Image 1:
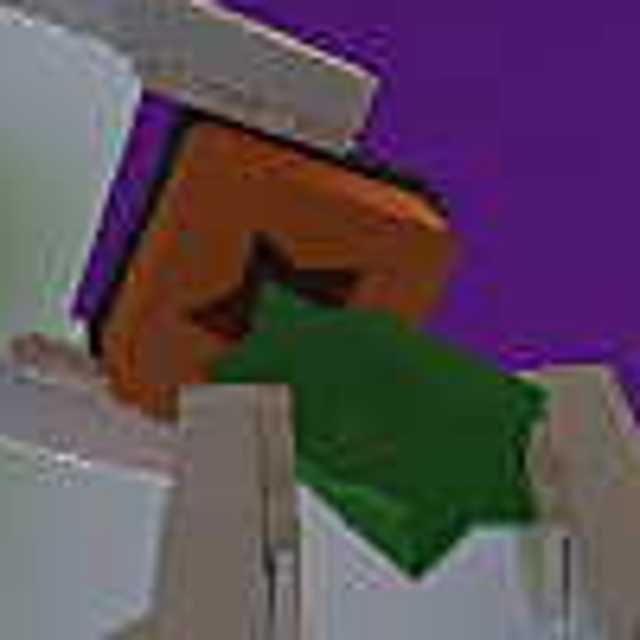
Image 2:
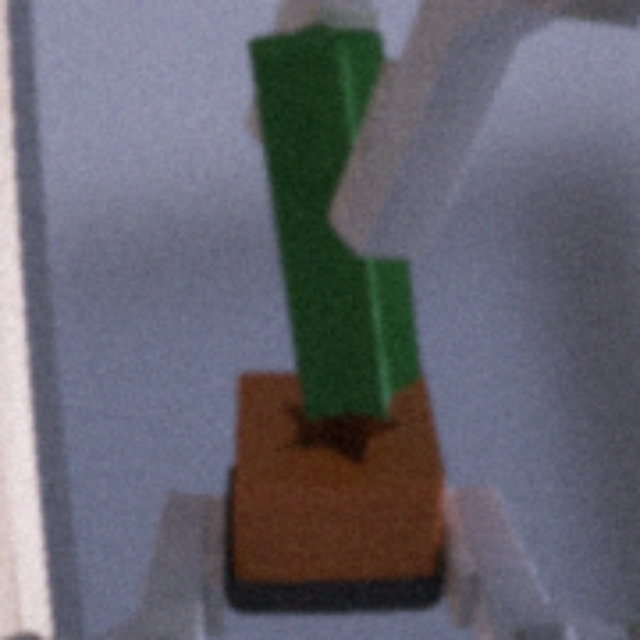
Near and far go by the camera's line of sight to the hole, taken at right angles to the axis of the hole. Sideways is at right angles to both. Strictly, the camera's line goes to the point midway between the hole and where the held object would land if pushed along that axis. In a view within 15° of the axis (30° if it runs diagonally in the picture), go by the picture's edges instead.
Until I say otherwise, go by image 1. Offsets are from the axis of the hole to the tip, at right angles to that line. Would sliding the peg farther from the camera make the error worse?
Yes

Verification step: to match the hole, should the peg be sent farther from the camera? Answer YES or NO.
NO

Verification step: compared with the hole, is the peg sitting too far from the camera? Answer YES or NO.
YES

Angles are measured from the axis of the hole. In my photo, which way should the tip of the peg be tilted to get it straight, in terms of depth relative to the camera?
Toward the camera

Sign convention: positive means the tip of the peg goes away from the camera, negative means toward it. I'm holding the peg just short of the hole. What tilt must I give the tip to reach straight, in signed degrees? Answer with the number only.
-3

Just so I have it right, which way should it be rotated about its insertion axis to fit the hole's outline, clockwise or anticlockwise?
Clockwise

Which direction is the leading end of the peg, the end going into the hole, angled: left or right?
left
